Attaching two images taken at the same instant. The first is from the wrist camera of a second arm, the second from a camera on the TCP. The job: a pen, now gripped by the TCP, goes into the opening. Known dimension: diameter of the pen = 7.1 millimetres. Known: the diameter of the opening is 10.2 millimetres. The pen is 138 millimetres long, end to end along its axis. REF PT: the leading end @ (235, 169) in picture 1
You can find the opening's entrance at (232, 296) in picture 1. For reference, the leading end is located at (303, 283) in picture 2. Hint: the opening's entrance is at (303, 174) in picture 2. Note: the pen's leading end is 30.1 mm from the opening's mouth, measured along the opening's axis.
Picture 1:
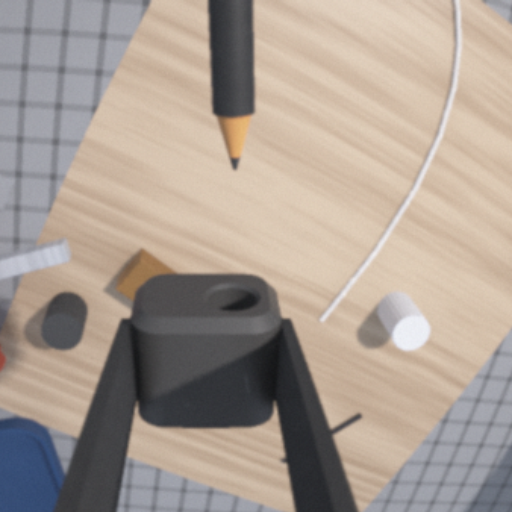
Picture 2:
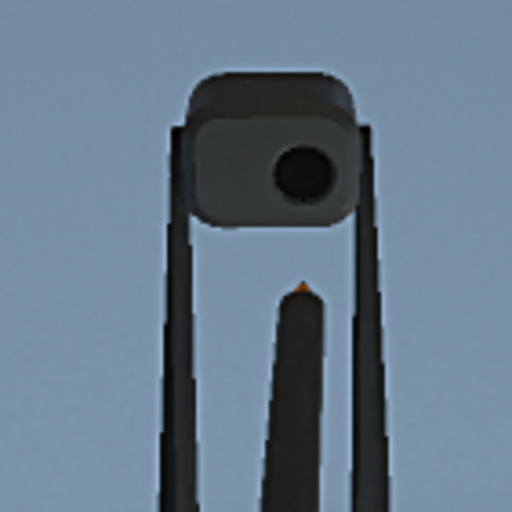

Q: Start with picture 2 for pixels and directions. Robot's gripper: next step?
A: Swing the pen's back end 3 degrees to the right and 3 degrees nearer to the camera, pivoting on its leading end. Move the pen 9.2 mm nearer to the camera. Then slide it straight in.
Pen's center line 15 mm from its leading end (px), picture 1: (232, 84)
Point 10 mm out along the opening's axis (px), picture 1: (233, 252)
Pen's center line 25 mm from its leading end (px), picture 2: (299, 352)
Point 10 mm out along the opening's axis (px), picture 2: (304, 191)
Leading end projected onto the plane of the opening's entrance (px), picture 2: (300, 224)
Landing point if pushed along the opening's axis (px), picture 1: (231, 320)

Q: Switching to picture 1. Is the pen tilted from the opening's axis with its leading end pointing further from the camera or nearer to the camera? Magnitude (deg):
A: 3 degrees further

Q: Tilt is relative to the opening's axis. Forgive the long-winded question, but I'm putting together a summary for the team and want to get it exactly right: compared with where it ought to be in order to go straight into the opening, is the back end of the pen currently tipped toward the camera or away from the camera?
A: Toward

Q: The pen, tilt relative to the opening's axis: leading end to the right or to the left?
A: Right
